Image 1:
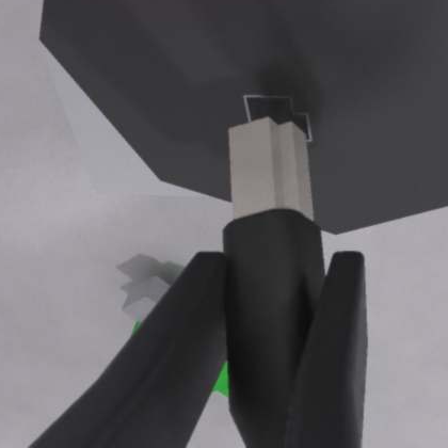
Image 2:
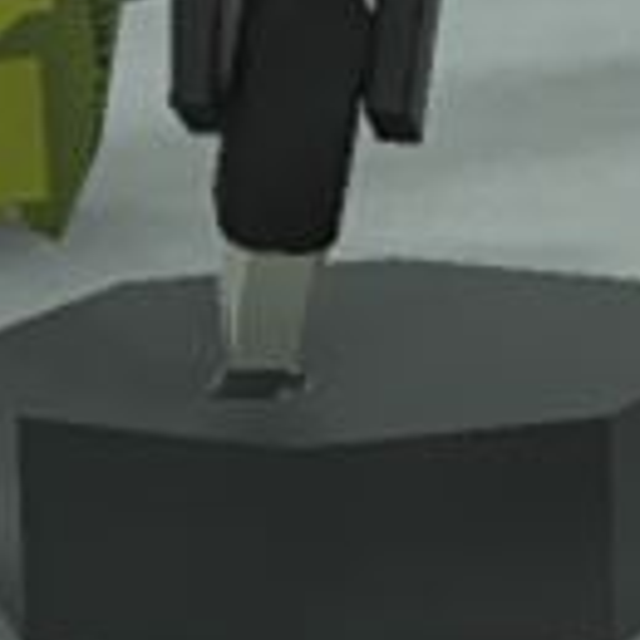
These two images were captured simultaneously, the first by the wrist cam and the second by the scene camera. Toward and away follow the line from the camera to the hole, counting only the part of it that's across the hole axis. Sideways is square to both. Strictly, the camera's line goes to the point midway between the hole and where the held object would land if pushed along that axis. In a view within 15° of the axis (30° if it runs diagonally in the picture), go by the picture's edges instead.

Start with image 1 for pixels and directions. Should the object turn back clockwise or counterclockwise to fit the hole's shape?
clockwise
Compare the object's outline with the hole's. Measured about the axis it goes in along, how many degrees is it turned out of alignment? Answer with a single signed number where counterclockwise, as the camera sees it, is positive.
+16 degrees
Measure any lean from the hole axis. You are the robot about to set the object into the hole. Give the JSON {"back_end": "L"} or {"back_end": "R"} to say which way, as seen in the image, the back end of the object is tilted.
{"back_end": "R"}
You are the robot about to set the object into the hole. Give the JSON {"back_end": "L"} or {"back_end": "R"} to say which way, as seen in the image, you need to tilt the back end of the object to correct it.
{"back_end": "L"}
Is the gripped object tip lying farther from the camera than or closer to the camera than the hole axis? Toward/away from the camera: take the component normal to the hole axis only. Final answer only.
Closer
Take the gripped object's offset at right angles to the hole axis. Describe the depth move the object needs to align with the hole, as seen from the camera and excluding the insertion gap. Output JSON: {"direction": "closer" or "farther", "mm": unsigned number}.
{"direction": "farther", "mm": 1.7}
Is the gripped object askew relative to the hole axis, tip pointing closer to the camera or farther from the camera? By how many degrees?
Closer, 16 degrees
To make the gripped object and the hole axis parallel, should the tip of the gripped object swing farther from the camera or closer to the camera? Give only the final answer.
Farther
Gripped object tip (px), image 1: (266, 136)
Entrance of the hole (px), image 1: (273, 126)
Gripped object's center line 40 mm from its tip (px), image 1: (284, 406)
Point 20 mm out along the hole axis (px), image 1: (241, 218)
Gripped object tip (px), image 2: (255, 335)
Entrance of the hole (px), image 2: (252, 381)
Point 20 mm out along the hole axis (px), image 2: (245, 189)
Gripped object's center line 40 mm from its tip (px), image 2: (309, 8)
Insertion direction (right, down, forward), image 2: [0.02, 0.99, 0.17]
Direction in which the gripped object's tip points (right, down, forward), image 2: [-0.17, 0.83, 0.54]
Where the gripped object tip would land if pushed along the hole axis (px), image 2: (256, 377)
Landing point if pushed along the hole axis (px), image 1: (272, 117)
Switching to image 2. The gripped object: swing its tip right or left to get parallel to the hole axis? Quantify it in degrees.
Right, 9 degrees
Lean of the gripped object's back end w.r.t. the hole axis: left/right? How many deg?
Right, 9 degrees
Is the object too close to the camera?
No.
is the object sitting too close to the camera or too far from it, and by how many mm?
too far from the camera, 1.7 mm
